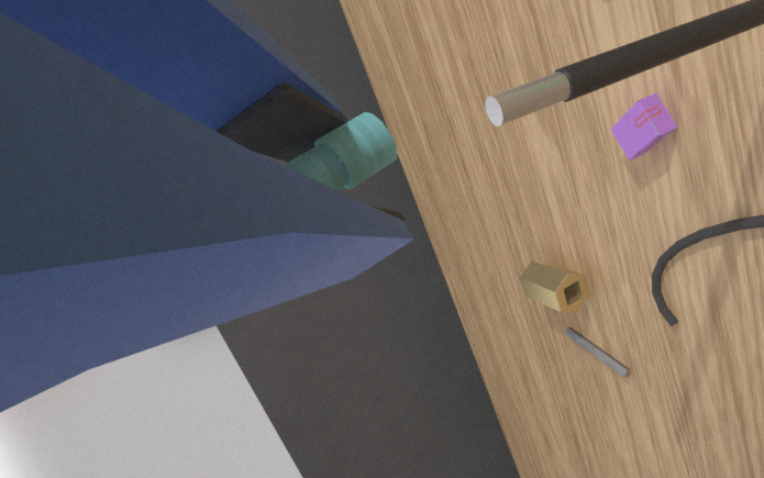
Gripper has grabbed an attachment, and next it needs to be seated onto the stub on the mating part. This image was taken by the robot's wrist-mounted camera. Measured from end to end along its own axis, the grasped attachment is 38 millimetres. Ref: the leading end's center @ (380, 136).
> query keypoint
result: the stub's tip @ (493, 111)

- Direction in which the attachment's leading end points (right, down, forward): [0.68, -0.58, 0.45]
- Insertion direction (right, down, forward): [0.80, -0.43, 0.42]
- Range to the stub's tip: 12.6 cm
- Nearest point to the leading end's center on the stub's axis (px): (387, 151)
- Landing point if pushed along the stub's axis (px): (487, 98)

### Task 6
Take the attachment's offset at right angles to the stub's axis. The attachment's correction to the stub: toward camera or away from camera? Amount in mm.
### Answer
Toward camera, 0.9 mm.

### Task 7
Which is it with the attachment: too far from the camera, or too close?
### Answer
Too far from the camera, 0.9 mm.

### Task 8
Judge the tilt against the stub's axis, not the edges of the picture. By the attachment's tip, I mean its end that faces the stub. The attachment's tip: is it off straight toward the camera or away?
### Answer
Away, by 6°.

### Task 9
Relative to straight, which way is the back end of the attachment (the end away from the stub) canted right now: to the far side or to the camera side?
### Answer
Camera side

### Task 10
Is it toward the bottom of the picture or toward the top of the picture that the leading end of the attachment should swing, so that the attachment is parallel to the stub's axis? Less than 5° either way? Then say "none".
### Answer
Down

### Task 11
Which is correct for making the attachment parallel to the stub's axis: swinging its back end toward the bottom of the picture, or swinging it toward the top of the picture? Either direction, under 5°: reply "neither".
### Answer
Up

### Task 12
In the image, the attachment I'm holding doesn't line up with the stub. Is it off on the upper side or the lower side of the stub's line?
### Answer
upper
